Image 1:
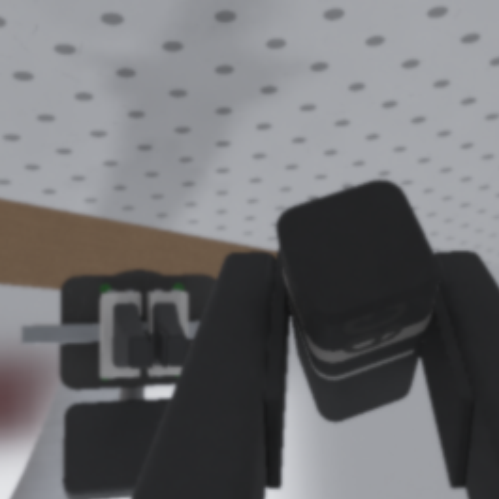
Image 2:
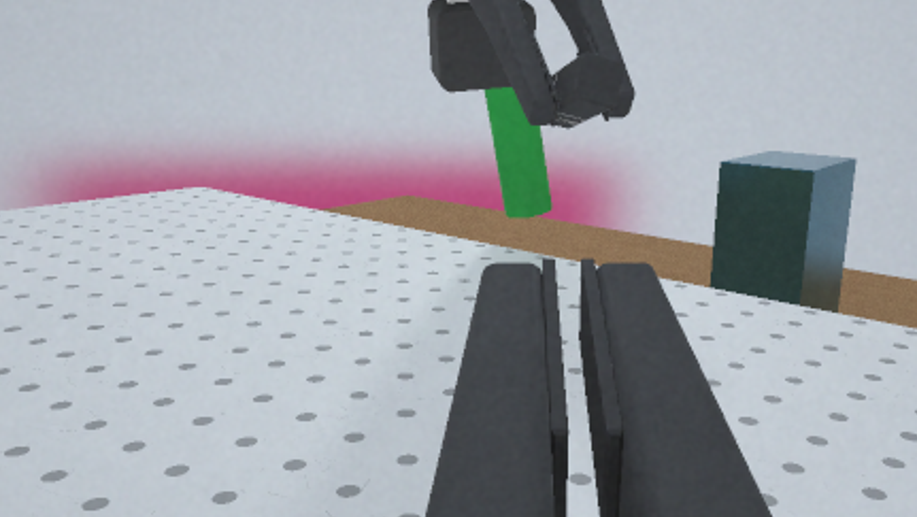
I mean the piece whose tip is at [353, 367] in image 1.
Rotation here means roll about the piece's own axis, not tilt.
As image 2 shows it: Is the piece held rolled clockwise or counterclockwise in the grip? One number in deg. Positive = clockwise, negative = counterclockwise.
+19

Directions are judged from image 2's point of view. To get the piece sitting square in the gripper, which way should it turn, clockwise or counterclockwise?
counterclockwise

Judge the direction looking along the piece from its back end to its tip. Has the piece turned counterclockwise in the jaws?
yes
